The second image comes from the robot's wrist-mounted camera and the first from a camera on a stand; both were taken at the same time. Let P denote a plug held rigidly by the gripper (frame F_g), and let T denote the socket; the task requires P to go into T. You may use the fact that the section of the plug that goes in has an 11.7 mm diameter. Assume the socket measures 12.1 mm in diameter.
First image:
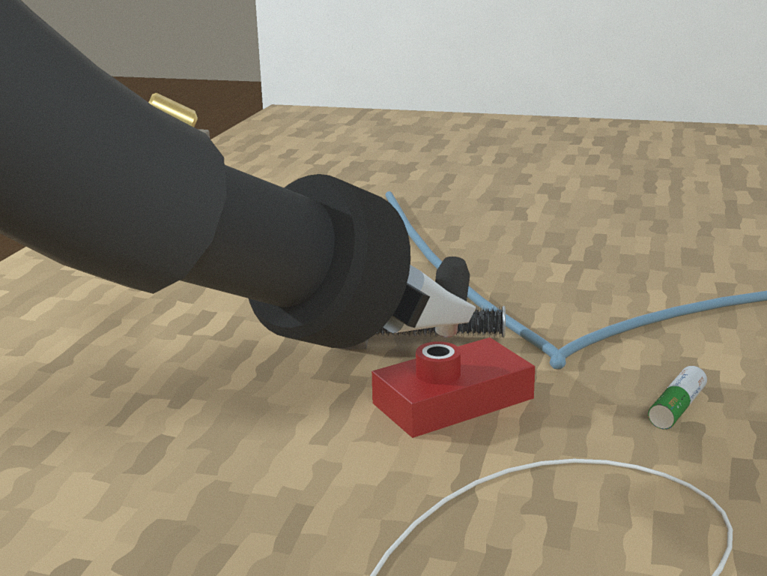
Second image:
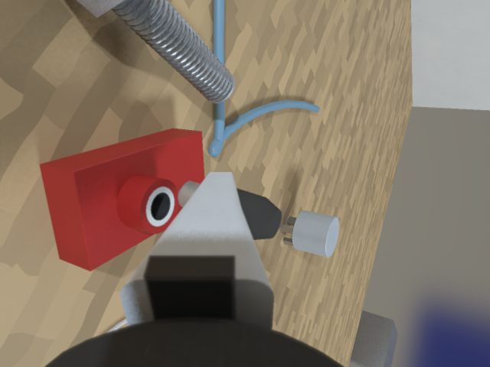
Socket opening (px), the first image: [438, 351]
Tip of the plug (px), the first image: [445, 333]
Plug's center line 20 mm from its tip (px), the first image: [449, 300]
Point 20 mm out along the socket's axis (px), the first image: [438, 316]
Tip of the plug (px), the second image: [183, 193]
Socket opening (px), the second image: [160, 206]
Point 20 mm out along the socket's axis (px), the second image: [199, 215]
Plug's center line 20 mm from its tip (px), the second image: [224, 206]
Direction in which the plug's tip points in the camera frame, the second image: [-0.87, -0.27, 0.41]
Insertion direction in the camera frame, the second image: [-0.86, -0.15, 0.48]
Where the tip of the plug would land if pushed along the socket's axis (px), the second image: [171, 190]
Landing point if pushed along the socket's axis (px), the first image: [445, 344]
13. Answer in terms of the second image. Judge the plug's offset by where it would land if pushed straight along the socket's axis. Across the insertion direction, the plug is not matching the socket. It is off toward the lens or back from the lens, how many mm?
Back from the lens, 4.5 mm.
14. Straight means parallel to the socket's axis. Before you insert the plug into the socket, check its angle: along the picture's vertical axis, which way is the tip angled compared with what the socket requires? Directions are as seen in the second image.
Up
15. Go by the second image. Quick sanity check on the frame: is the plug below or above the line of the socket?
Above
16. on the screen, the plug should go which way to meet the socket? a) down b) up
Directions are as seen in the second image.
a
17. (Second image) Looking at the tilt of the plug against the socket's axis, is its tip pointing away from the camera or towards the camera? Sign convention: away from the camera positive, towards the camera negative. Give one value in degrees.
-5
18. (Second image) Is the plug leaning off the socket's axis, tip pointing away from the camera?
No
